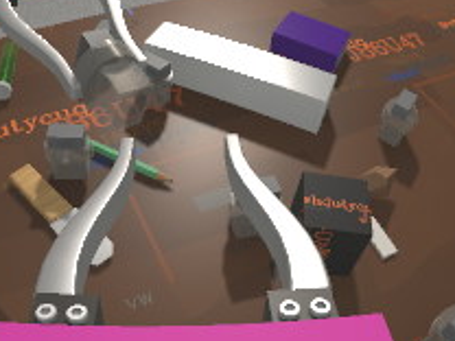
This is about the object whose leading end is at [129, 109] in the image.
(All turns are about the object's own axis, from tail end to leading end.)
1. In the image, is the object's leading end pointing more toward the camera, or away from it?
toward
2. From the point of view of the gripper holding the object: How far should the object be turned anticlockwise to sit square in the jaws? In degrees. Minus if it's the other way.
-10
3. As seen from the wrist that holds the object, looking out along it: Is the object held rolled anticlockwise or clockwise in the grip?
anticlockwise
